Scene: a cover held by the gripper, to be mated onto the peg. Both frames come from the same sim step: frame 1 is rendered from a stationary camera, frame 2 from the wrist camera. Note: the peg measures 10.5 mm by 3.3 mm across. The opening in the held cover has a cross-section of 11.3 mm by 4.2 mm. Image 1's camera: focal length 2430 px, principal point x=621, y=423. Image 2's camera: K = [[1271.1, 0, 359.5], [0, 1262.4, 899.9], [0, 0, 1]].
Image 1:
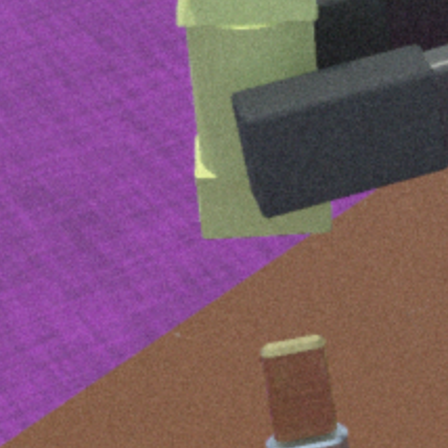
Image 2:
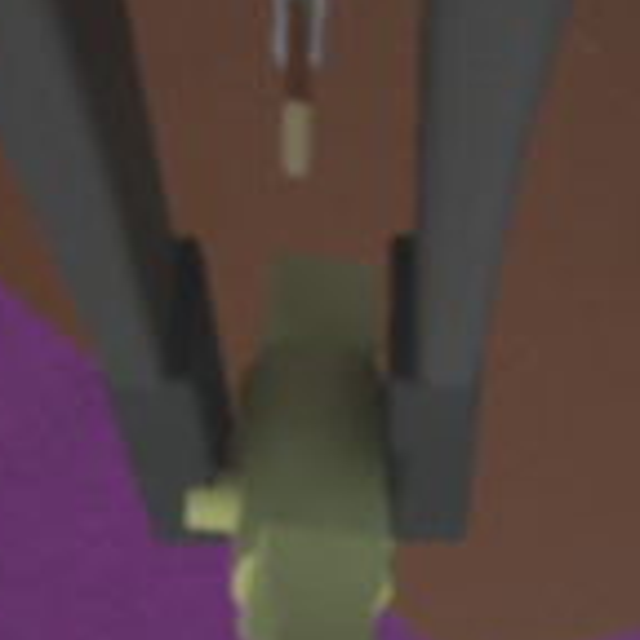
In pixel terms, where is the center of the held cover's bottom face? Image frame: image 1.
x=267, y=214

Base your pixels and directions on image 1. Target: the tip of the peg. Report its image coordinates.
x=292, y=342

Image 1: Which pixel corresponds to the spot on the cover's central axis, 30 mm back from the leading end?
x=250, y=38

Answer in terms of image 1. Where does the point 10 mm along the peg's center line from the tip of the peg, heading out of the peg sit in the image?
x=284, y=291

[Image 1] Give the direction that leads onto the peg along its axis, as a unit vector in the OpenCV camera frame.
[0.04, 0.77, 0.63]

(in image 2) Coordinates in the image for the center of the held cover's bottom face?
x=311, y=323

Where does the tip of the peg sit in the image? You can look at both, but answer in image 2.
x=296, y=145

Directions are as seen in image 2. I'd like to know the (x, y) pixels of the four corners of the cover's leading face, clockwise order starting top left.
x=273, y=246, x=381, y=265, x=345, y=389, x=249, y=375

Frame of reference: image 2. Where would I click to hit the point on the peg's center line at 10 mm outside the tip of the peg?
x=295, y=209

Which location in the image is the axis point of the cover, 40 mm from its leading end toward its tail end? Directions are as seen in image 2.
x=312, y=616

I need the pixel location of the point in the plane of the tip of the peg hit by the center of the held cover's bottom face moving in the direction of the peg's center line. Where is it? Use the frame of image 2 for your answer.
x=314, y=152

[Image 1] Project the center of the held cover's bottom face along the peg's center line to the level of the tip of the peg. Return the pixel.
x=288, y=351

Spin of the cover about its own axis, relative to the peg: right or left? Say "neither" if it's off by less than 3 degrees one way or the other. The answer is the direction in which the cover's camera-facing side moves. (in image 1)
Left

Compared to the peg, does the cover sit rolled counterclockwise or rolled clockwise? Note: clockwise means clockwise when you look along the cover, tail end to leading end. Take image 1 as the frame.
Clockwise

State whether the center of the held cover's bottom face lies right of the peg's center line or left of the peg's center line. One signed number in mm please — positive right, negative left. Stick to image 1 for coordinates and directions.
-1

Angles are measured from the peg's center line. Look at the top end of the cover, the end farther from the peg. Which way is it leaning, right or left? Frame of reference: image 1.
Right

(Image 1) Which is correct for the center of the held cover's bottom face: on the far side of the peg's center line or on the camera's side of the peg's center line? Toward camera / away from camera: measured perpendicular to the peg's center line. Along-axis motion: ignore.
Camera's side

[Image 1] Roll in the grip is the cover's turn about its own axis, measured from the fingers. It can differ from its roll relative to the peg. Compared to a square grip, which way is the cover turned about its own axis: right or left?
Left
